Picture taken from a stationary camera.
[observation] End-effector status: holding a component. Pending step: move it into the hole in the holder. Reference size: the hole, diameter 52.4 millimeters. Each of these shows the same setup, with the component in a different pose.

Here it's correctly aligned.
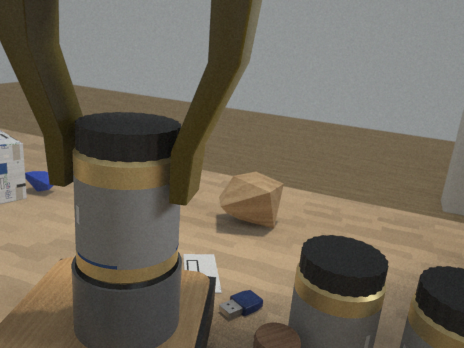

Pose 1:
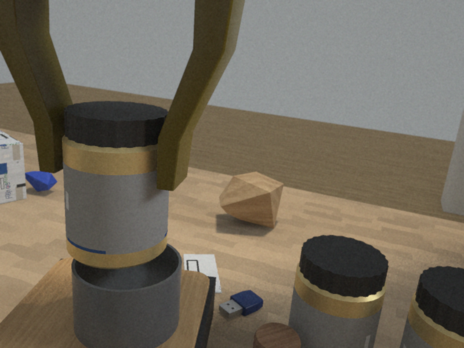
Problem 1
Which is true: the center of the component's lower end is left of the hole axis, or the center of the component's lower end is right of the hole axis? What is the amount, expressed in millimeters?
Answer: left, 5.2 mm

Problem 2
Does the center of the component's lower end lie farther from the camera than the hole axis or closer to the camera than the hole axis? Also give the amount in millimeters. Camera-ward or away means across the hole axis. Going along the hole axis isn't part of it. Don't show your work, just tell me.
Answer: farther, 6.9 mm

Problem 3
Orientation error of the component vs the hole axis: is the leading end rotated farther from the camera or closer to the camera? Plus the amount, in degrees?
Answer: 0.0 deg
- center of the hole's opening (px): (128, 260)
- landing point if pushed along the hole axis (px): (118, 254)

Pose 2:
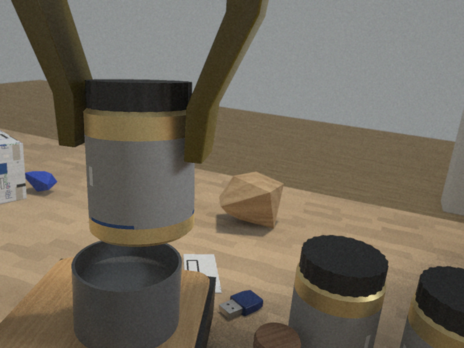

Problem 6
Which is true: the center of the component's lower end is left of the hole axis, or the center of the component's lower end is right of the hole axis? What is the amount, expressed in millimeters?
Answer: right, 7.2 mm

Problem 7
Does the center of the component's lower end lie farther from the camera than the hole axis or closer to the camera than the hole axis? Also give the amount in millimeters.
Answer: closer, 3.8 mm

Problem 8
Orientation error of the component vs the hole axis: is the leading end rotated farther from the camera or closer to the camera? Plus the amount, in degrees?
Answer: closer, 5.4 deg
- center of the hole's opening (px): (128, 260)
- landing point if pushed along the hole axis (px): (142, 263)

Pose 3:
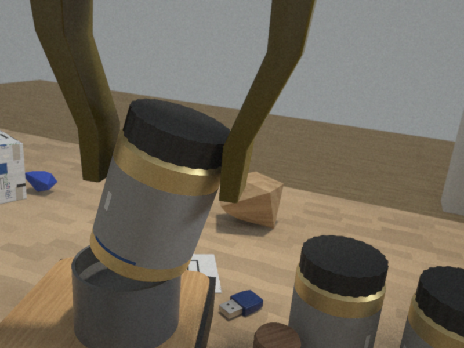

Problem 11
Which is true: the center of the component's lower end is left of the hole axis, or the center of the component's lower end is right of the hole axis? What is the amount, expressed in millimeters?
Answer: right, 6.1 mm

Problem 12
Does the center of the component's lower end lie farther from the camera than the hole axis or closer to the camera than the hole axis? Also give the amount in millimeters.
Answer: closer, 5.4 mm

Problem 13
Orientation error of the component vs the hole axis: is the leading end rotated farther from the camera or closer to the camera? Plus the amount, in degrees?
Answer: farther, 6.8 deg
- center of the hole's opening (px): (128, 260)
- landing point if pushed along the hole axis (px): (140, 265)
